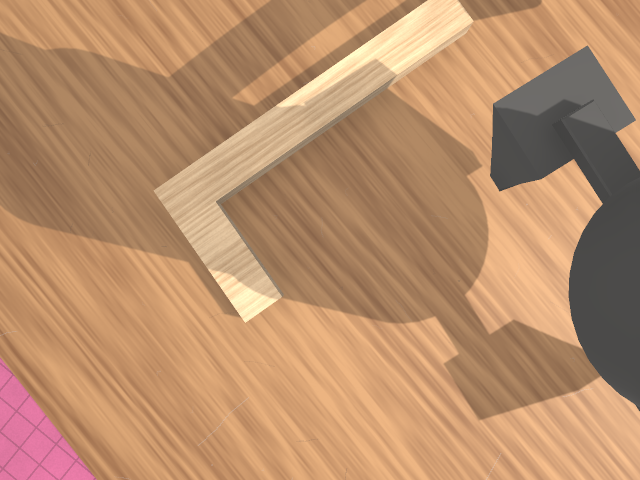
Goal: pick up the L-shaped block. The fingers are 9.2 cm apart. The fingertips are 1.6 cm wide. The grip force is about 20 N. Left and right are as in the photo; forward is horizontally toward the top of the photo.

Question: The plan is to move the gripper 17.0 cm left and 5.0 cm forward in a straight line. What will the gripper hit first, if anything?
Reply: Nothing
